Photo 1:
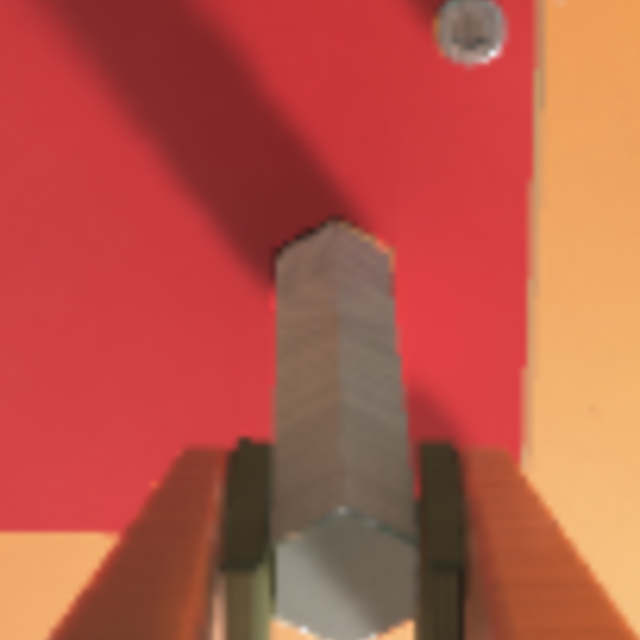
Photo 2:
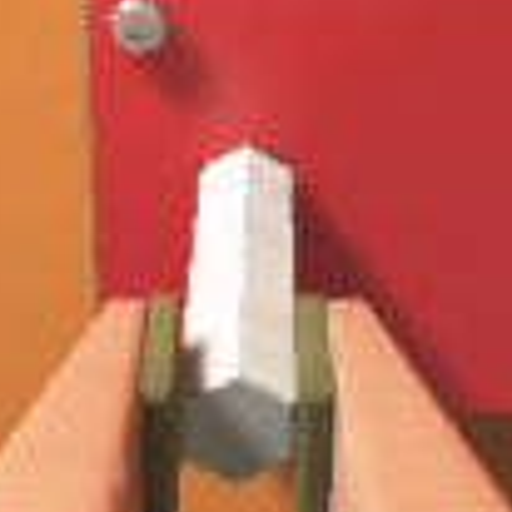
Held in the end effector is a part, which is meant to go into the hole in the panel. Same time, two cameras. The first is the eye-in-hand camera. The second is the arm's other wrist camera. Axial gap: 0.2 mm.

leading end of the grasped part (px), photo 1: (333, 281)
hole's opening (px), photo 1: (334, 282)
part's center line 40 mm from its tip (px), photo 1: (342, 511)
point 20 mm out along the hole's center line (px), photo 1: (336, 383)
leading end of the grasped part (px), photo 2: (246, 191)
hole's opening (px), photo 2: (245, 189)
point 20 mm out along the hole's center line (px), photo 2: (244, 270)
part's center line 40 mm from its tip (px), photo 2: (238, 373)
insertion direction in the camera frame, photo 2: [0.03, -0.30, 0.95]
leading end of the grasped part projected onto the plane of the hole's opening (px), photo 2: (246, 190)
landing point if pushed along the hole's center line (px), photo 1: (333, 280)

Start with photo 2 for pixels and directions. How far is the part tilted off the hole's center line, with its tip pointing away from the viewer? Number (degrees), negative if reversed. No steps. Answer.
0

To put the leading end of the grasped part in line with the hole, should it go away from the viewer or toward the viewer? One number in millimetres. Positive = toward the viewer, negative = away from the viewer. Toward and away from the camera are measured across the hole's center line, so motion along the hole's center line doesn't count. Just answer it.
0.1

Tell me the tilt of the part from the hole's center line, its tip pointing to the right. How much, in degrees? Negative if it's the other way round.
1

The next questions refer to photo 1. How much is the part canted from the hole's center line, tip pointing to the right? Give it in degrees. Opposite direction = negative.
-1
